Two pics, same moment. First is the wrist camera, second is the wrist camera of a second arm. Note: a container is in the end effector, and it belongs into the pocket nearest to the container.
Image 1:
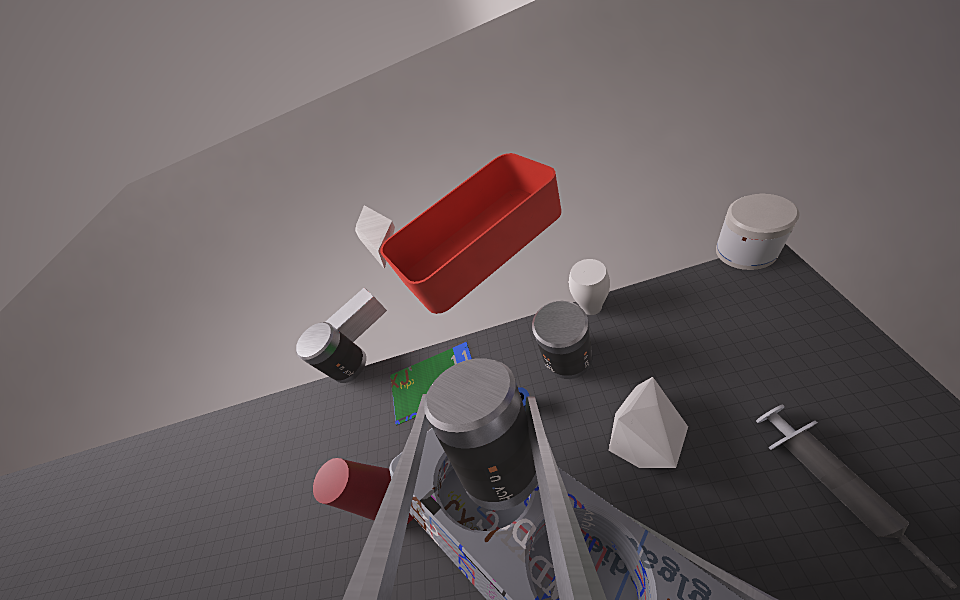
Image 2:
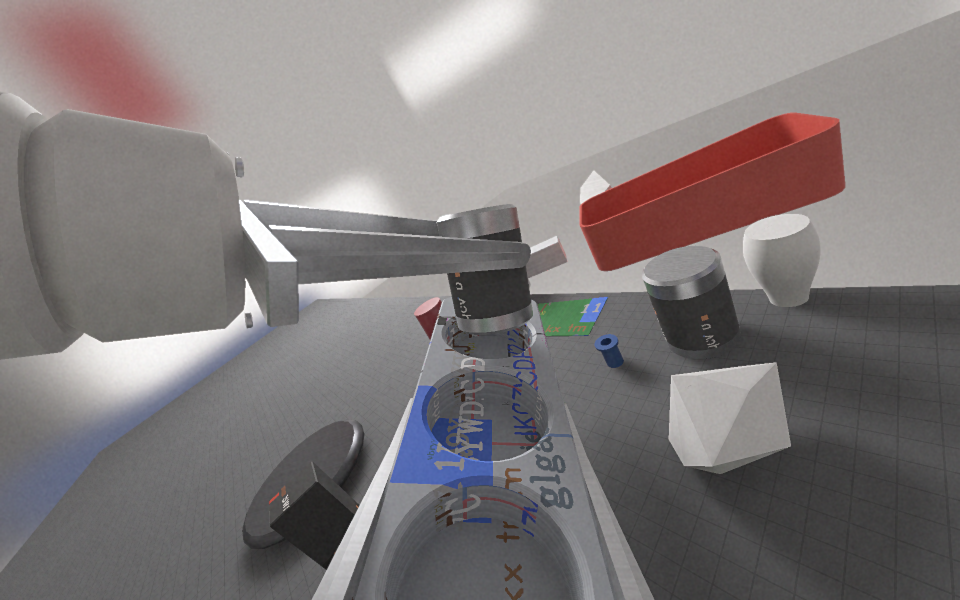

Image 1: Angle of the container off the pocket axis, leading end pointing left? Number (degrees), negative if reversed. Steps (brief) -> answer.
Leading end at (502, 470)
50 mm back along its center line: (474, 403)
If it were straight, that would be at (508, 400)
The difference has a component of 33.4 px left
At about 2.25 px/mm, that's 33.4 / 2.25 = 14.8 mm
Its rear end leans asin(14.8 / 50) = 17° that way, so its leading end points right
Answer: -17

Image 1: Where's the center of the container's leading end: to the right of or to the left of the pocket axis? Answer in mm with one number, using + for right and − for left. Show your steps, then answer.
Leading end at (502, 470), pocket at (484, 477)
Gap along the axis ≈ 10.5 mm
Pushed straight in, it lands at (500, 482)
Its miss has a component of 16.8 px right
Scale that way ≈ 1.87 px/mm
Offset = 16.8 / 1.87 = 9.0 mm
Answer: 9.0

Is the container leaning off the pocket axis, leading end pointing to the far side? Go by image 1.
Yes

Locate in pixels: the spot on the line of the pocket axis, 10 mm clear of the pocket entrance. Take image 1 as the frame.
(485, 465)

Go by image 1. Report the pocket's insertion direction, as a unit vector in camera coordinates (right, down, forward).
[-0.02, 0.87, 0.49]

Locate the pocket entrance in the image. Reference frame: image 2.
(488, 330)

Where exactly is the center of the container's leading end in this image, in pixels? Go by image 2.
(495, 322)

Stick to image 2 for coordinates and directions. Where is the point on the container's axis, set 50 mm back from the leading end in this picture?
(479, 230)

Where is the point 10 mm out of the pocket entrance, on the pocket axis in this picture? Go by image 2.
(489, 315)

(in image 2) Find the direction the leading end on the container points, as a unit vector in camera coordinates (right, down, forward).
[0.18, 0.96, 0.21]

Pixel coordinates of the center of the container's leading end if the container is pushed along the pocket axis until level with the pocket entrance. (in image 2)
(495, 338)

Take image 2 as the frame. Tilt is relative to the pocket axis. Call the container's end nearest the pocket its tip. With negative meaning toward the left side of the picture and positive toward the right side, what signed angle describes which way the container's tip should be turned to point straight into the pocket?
-12°
